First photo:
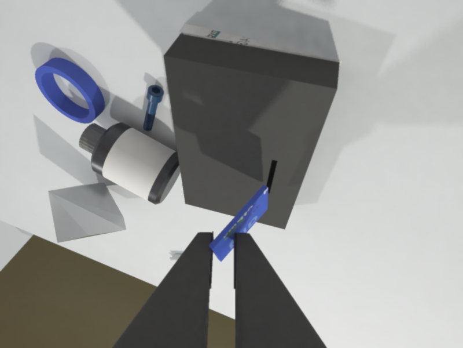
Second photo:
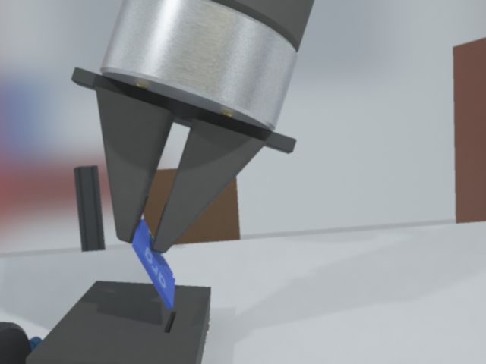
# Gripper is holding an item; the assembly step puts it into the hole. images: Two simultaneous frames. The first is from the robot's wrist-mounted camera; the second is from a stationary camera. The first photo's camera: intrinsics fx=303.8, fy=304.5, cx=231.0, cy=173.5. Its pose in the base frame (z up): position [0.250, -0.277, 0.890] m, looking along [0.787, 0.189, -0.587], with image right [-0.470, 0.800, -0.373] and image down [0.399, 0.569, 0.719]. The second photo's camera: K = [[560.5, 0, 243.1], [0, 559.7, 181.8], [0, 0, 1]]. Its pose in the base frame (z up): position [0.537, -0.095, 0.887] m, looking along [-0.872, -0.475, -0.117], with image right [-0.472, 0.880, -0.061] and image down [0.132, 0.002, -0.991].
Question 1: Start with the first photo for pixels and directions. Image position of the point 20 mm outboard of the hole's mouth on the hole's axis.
(261, 214)
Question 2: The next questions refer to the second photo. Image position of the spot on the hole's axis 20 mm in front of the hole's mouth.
(172, 275)
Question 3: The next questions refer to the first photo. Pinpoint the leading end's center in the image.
(266, 197)
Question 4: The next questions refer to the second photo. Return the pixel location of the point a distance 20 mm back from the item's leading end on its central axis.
(150, 255)
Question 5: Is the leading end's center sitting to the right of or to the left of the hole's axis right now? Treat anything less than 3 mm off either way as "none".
none
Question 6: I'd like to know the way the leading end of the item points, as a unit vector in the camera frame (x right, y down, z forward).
[0.40, 0.85, 0.34]
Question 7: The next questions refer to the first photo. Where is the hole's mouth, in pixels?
(270, 177)
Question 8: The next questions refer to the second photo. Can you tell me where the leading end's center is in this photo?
(172, 293)
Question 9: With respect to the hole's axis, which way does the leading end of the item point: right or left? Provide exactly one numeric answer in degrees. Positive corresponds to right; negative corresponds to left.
28
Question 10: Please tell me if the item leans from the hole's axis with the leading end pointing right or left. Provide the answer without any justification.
Right
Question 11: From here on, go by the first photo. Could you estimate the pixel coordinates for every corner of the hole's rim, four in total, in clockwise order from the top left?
(271, 159), (277, 160), (269, 193), (264, 192)
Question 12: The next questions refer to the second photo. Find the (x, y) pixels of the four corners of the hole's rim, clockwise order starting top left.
(171, 311), (176, 311), (169, 332), (163, 332)
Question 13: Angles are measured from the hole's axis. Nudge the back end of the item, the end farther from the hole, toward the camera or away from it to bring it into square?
Away from it
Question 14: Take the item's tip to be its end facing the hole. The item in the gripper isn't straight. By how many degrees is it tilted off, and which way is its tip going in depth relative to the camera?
12°, tip away from the camera
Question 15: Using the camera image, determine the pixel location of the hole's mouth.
(170, 321)
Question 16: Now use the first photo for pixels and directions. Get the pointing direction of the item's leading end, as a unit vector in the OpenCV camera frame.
[0.67, -0.69, 0.28]
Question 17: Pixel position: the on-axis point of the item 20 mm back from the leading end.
(235, 232)
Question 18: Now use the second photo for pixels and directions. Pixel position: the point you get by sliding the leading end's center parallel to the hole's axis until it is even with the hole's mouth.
(170, 320)
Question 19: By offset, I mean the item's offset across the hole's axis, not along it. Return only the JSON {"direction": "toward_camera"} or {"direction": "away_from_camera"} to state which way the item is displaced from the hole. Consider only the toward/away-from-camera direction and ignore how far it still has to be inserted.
{"direction": "away_from_camera"}
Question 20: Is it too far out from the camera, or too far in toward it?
Too far out from the camera, 1 mm.
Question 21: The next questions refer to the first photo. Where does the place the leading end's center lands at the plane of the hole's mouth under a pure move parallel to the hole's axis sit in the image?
(271, 176)
